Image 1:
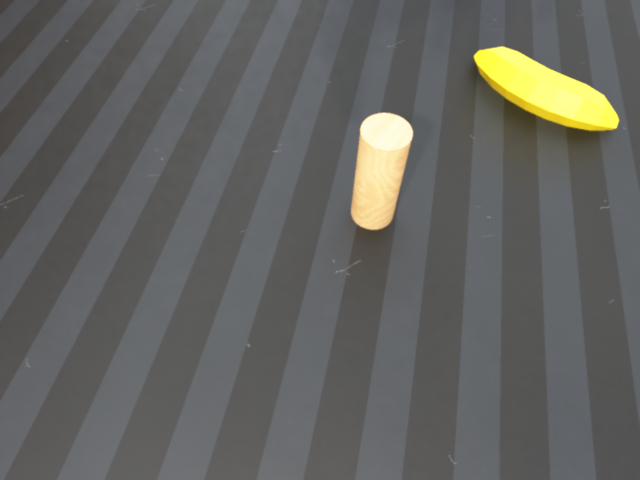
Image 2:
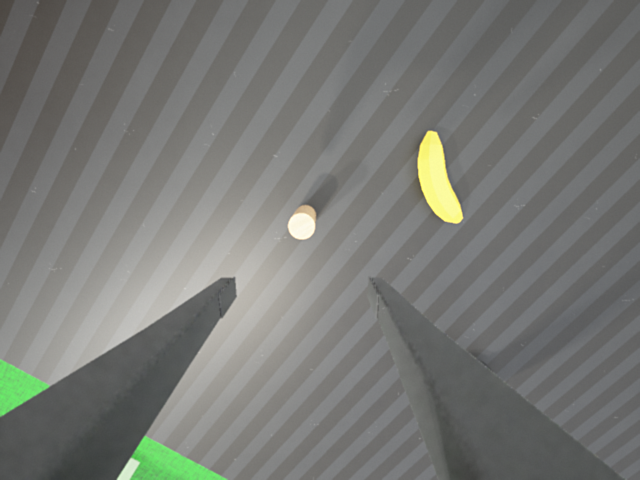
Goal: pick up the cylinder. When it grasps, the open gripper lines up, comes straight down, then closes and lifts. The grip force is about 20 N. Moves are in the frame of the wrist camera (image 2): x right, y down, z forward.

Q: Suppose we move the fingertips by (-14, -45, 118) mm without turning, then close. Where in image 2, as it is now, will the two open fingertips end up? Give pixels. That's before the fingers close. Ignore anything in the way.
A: (259, 220) and (333, 220)

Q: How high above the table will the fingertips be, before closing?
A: 25 mm

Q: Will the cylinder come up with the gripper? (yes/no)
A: yes
